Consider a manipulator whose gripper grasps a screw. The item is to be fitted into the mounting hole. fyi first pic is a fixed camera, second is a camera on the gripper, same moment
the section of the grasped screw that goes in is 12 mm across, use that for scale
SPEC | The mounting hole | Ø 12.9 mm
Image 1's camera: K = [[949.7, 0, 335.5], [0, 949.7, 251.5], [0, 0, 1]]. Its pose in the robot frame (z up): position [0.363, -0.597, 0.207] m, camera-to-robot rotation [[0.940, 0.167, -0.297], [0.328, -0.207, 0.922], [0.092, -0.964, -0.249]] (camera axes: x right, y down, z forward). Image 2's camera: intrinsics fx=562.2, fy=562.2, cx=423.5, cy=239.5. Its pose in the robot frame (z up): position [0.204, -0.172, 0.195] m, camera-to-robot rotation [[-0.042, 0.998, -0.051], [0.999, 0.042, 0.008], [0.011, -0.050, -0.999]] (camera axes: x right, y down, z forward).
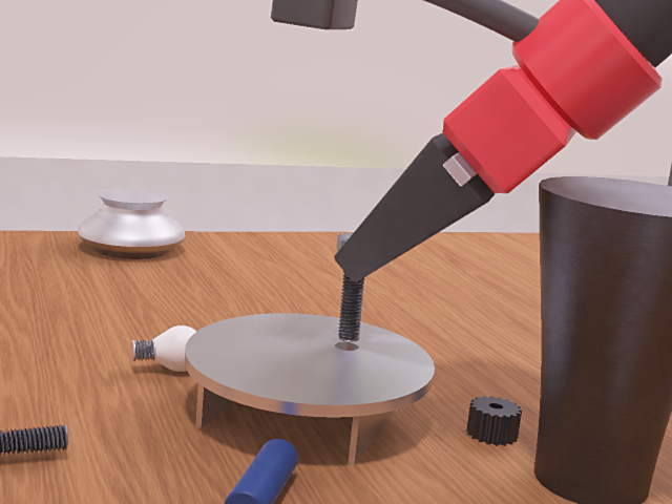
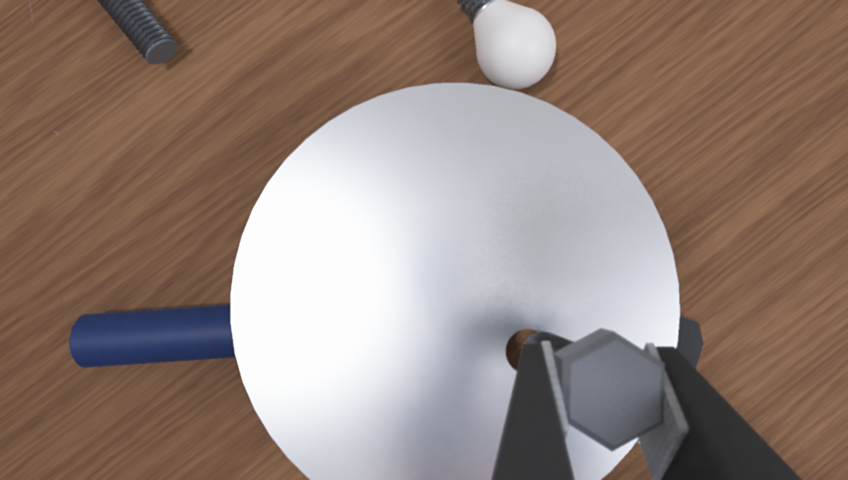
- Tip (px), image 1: (348, 338)
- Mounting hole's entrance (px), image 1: (346, 346)
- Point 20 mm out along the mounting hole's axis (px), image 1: (350, 310)
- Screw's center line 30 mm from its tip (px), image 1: (353, 284)
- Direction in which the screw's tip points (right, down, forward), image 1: [-0.08, 0.97, 0.23]
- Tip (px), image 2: (542, 352)
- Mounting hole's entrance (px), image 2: (527, 351)
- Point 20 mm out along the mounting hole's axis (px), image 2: (543, 363)
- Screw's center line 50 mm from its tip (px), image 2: (603, 385)
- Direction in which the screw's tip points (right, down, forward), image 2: [-0.02, 0.07, 1.00]
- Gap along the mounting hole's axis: 3.1 mm
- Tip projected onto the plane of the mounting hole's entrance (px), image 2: (540, 350)
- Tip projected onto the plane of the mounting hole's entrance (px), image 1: (348, 344)
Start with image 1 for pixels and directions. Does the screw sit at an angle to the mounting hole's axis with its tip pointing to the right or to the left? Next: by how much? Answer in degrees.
Right, 1°
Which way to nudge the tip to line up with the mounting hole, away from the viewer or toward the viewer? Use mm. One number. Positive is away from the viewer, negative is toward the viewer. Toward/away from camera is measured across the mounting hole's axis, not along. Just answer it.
-3.5
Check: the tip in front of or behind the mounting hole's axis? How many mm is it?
Behind, 3.5 mm
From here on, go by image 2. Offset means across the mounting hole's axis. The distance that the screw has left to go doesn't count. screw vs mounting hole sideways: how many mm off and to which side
3.6 mm, right
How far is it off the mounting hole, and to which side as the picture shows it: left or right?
3.6 mm to the right
